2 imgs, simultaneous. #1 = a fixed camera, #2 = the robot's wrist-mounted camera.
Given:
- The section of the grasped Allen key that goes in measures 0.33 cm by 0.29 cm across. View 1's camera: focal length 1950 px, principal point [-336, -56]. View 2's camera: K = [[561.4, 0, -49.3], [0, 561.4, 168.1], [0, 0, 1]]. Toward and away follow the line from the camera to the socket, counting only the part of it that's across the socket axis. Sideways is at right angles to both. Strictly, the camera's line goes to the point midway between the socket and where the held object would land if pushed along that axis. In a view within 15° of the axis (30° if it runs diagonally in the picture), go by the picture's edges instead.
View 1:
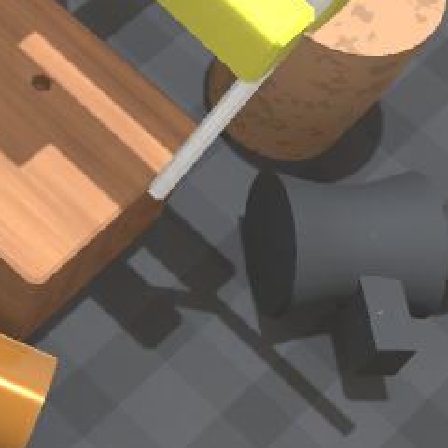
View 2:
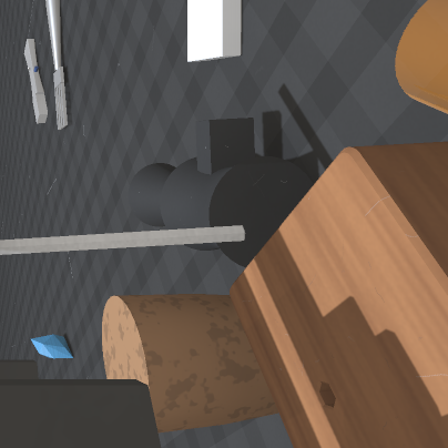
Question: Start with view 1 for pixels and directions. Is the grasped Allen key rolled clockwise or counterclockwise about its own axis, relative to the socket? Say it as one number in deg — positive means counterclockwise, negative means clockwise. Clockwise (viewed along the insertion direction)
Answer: -1

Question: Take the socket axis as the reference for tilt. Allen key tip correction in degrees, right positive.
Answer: 7

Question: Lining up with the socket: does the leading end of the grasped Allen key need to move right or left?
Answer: left

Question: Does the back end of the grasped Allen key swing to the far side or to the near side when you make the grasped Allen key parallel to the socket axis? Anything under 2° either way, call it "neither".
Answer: near side

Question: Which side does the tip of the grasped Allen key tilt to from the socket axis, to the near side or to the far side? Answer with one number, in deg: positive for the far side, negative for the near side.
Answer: -6

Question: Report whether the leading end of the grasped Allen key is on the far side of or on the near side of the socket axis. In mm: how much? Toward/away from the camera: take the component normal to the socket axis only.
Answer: 13.1 mm to the near side

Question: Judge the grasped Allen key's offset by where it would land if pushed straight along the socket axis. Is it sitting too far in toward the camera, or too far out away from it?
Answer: Too far in toward the camera

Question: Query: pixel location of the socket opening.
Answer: [41, 81]

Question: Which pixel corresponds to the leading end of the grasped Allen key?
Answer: [156, 191]

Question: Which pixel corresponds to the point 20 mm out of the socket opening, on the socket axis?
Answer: [65, 23]

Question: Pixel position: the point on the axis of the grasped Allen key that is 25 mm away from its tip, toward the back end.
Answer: [217, 119]

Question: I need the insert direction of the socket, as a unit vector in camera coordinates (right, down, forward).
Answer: [-0.05, 0.57, 0.82]

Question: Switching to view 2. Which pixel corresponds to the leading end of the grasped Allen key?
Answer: [242, 233]

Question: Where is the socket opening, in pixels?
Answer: [325, 395]

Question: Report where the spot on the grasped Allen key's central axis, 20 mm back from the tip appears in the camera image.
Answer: [134, 239]

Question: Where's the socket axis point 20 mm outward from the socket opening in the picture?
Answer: [204, 404]

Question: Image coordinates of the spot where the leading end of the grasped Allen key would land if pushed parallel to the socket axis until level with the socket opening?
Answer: [258, 232]

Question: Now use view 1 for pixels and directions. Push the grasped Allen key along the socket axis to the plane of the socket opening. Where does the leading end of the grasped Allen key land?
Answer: [151, 200]

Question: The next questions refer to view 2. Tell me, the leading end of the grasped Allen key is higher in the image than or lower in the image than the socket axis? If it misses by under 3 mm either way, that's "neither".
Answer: higher

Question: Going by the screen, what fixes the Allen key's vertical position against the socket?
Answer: Bring it lower
